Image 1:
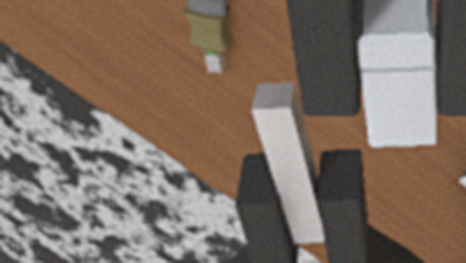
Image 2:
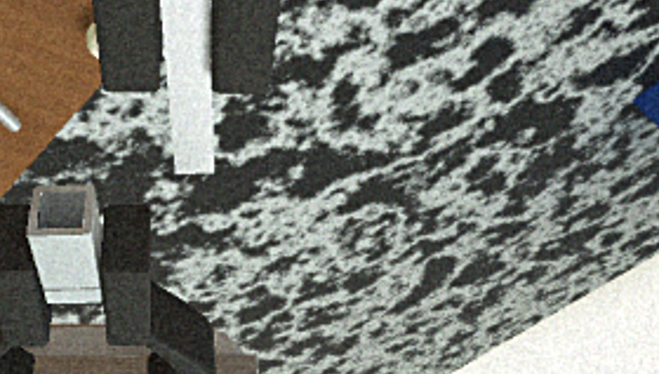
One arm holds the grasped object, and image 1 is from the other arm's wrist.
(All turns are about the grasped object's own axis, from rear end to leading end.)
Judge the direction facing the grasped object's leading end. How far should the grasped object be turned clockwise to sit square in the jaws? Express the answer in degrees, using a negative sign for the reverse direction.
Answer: -2.7
